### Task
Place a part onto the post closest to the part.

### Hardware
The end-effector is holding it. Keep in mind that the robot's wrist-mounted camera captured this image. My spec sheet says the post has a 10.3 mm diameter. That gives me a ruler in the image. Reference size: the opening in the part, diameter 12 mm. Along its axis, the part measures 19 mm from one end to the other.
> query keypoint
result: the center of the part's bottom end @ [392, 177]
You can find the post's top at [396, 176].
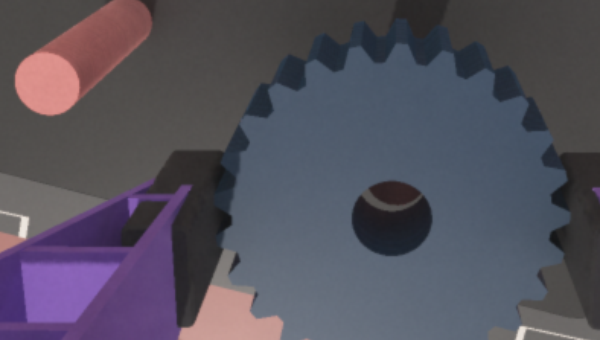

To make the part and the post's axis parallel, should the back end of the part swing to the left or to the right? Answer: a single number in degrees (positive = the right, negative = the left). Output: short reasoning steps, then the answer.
Leading end at [392, 177]
10 mm back along its center line: [392, 198]
If it were straight, that would be at [392, 198]
The difference has a component of 0.4 px to the left
At about 6.42 px/mm, that's 0.4 / 6.42 = 0.1 mm
Its back end leans asin(0.1 / 10) = 1° that way, so its leading end points to the right
Final answer: +1
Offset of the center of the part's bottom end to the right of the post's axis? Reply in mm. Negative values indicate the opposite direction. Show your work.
Leading end at [392, 177], post at [396, 176]
Gap along the axis ≈ 0.3 mm
Pushed straight on, it lands at [392, 176]
Its miss has a component of 4.4 px to the left
Scale that way ≈ 6.06 px/mm
Offset = 4.4 / 6.06 = 0.7 mm
Final answer: -0.7
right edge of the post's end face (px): [427, 175]
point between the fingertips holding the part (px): [392, 194]
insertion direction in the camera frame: [-0.01, -0.30, 0.95]
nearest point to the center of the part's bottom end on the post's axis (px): [396, 176]
